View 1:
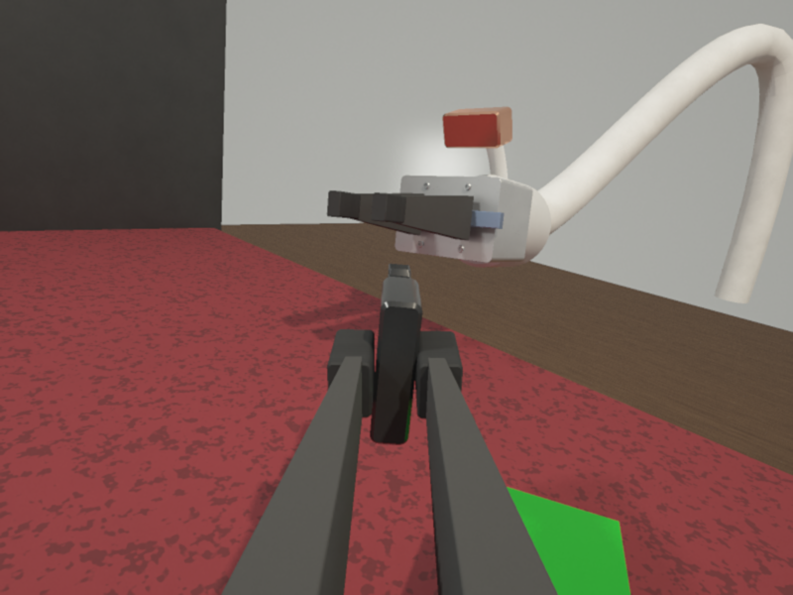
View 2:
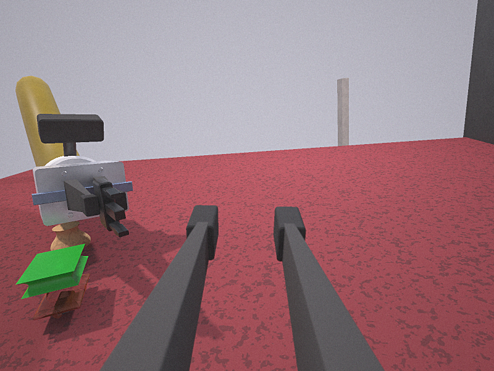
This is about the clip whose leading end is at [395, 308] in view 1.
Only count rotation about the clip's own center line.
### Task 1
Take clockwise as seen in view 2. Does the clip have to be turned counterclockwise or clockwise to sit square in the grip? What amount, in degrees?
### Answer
clockwise, 4°
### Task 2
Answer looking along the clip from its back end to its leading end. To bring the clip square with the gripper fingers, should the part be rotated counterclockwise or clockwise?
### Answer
counterclockwise
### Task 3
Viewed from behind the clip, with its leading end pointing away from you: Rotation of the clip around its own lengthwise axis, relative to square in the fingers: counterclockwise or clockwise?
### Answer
clockwise
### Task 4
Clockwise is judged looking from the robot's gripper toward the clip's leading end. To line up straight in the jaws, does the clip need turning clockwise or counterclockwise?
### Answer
counterclockwise
